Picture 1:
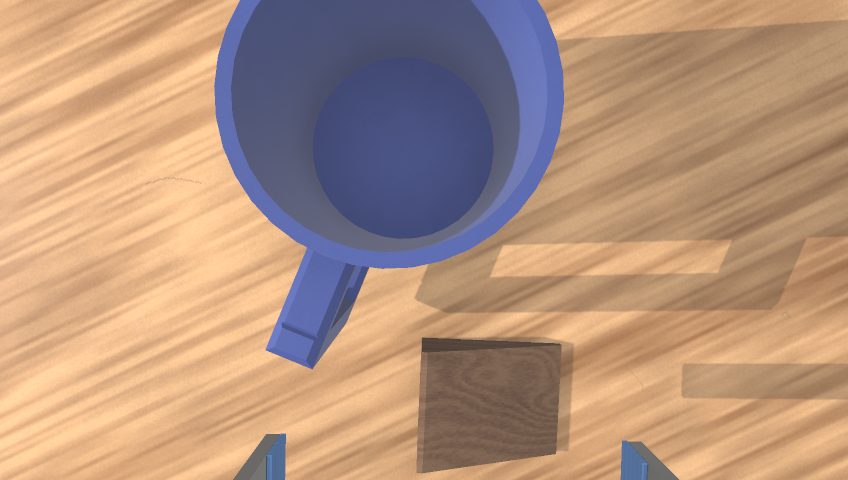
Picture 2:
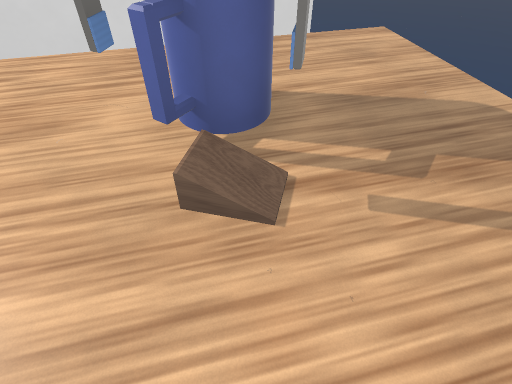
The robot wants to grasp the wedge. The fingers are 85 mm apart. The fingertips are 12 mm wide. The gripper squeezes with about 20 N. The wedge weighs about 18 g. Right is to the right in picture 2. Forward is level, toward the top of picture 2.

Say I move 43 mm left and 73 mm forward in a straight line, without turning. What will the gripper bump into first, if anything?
The mug
